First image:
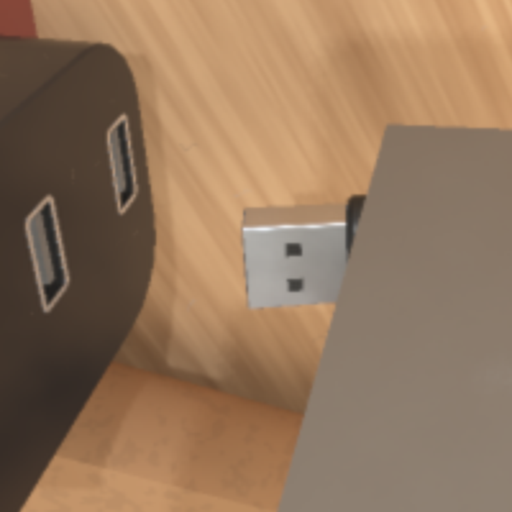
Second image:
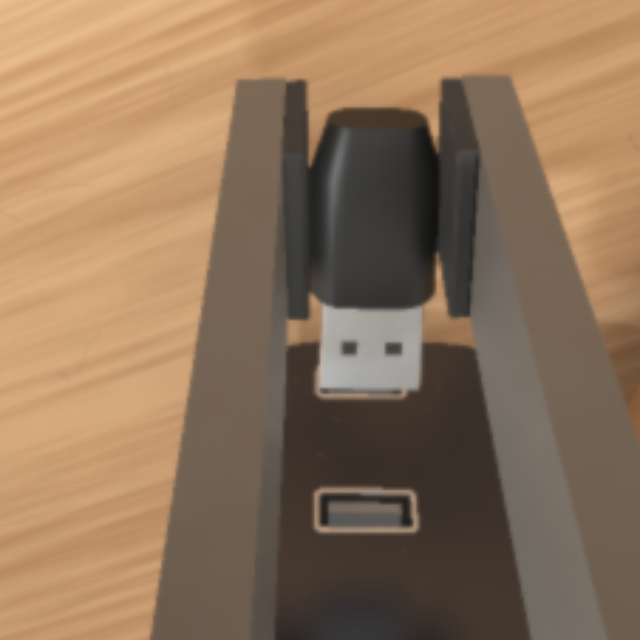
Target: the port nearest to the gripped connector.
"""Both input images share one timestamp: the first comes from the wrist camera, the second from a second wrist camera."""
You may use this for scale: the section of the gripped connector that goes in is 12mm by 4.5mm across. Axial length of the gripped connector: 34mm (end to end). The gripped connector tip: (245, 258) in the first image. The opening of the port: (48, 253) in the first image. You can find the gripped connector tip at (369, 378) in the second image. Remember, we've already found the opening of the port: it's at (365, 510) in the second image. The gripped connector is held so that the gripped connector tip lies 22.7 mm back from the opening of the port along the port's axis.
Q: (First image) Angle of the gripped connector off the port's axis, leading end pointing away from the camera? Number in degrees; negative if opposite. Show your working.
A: If it were straight, the gripped connector would be seen about 75° from end-on
It's seen about 84° from end-on
Its back end leans 84 - 75 = 9° further from the camera, so its leading end points nearer to the camera
Answer: -9
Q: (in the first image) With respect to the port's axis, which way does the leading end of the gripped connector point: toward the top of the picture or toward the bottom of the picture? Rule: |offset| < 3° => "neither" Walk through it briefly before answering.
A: Leading end at (245, 258)
10 mm back along its center line: (331, 253)
If it were straight, that would be at (329, 264)
The difference has a component of 10.6 px toward the top of the picture
At about 8.39 px/mm, that's 10.6 / 8.39 = 1.3 mm
Its back end leans asin(1.3 / 10) = 7° that way, so its leading end points toward the bottom of the picture
Answer: Down
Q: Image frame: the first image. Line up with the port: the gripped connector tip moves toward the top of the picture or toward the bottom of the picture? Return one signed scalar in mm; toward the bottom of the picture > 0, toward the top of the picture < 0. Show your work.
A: Leading end at (245, 258), port at (48, 253)
Gap along the axis ≈ 22.7 mm
Pushed straight in, it lands at (52, 246)
Its miss has a component of 8.1 px toward the top of the picture
Scale that way ≈ 8.69 px/mm
Offset = 8.1 / 8.69 = 0.9 mm
Answer: 0.9
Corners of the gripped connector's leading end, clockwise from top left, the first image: (244, 206), (250, 286), (247, 310), (240, 228)
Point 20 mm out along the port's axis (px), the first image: (220, 265)
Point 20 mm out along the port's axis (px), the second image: (370, 402)
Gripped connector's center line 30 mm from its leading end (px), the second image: (376, 151)
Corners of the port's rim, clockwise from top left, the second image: (319, 493), (410, 493), (413, 528), (318, 527)
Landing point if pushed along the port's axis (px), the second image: (363, 501)
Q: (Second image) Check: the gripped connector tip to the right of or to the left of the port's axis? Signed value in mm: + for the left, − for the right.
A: 0.3
